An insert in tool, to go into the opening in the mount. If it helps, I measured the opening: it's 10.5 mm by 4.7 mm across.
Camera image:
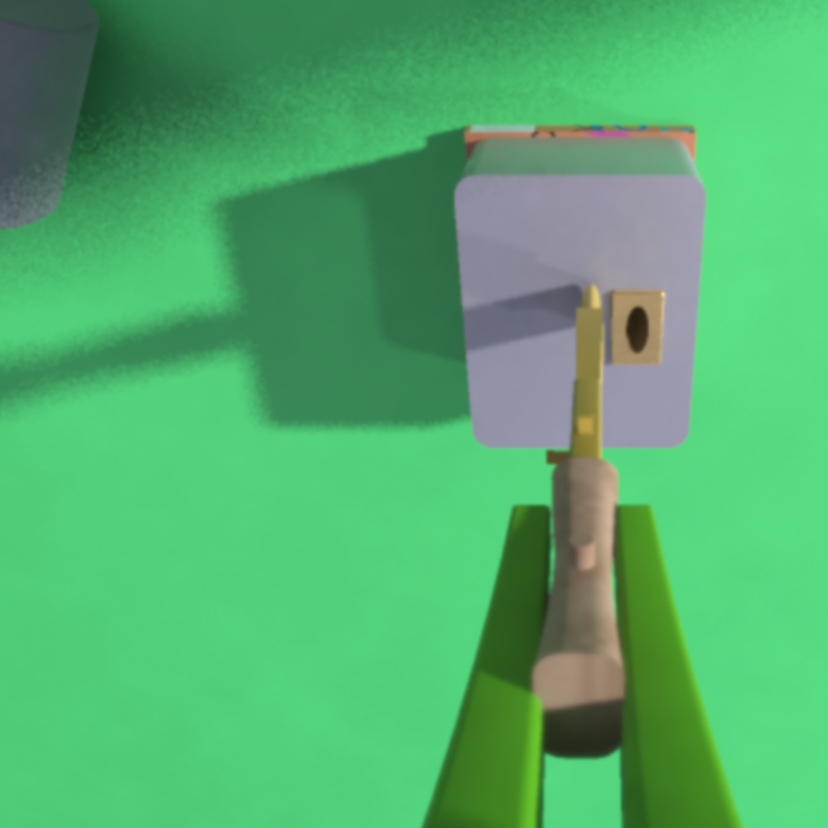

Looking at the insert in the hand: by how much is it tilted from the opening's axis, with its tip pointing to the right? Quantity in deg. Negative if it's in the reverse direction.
+1

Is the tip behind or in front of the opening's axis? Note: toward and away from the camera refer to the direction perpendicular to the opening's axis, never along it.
in front

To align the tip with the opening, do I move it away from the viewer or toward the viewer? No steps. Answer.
away

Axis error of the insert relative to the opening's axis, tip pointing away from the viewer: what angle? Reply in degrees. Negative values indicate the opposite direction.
+1

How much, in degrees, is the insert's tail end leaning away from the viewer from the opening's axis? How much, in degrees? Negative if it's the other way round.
-1

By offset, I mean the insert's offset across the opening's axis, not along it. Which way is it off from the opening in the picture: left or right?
Left

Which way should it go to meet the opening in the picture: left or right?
Right
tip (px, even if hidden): (590, 305)
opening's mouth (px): (637, 330)
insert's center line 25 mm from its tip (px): (589, 359)
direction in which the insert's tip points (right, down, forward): [0.02, -0.51, 0.86]

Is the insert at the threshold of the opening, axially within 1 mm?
yes
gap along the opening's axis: 0 mm
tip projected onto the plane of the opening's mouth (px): (590, 304)
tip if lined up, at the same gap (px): (637, 331)
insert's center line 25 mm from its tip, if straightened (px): (591, 362)
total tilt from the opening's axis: 2°
